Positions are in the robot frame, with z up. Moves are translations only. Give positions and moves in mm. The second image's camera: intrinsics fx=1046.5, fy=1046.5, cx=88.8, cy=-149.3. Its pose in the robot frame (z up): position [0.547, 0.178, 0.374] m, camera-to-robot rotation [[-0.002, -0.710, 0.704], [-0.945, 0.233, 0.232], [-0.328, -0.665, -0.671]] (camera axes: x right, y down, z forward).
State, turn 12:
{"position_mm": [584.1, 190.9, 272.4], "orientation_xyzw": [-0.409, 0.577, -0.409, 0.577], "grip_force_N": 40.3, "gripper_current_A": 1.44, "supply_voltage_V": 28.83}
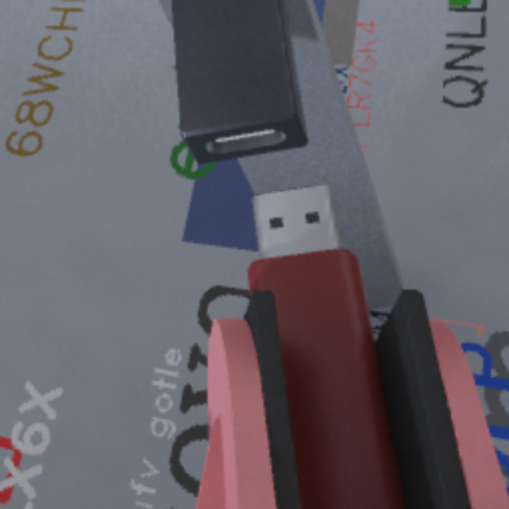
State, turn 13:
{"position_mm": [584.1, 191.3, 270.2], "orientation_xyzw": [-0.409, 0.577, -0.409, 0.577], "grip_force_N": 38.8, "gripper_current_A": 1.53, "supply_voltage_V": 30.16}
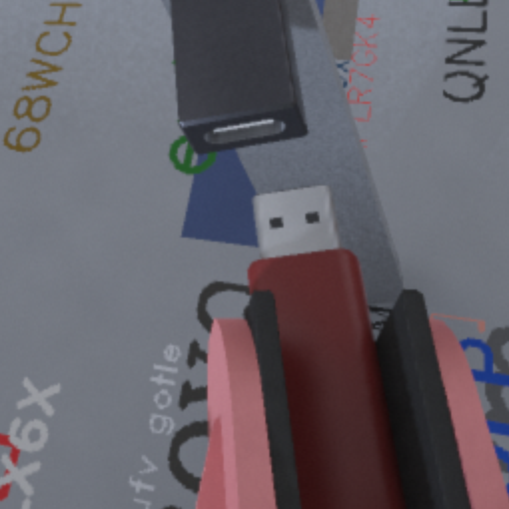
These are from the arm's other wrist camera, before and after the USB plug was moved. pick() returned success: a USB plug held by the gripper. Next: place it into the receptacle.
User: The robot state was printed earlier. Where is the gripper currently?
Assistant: [584.1, 191.3, 270.2]
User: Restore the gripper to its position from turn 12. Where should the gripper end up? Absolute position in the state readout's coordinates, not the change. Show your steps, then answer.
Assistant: Now at [584.1, 191.3, 270.2]
Move by [0.0, -0.4, 2.2]
x: 584.1 + 0.0 = 584.1
y: 191.3 - 0.4 = 190.9
z: 270.2 + 2.2 = 272.4
Final answer: [584.1, 190.9, 272.4]
